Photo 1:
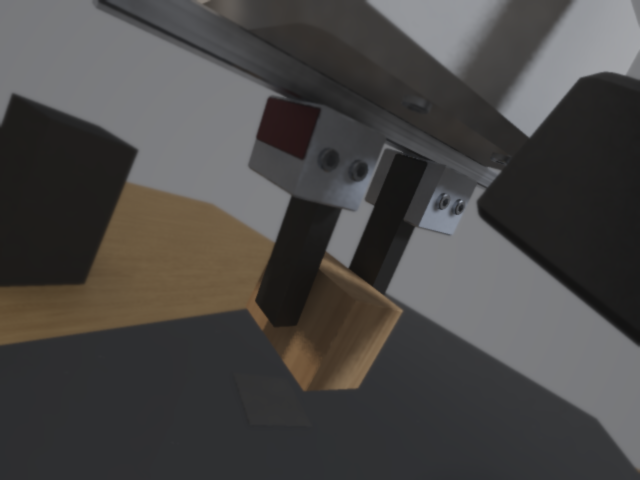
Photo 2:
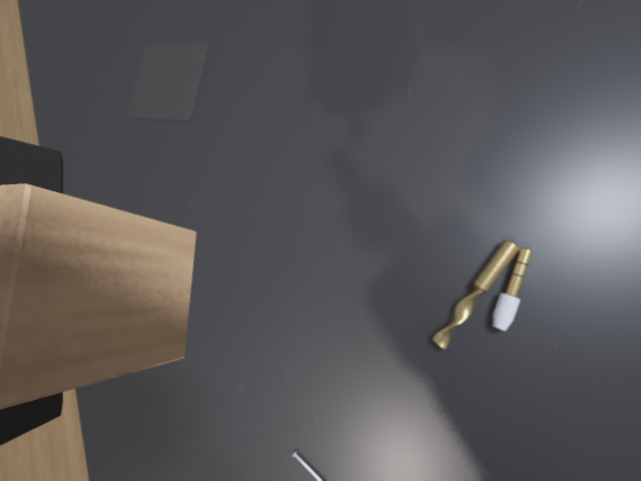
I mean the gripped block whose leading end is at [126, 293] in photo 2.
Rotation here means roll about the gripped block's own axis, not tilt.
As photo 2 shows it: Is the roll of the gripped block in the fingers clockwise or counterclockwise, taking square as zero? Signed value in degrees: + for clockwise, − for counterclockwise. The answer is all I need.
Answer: 9
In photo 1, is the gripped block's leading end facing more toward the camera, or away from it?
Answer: Toward
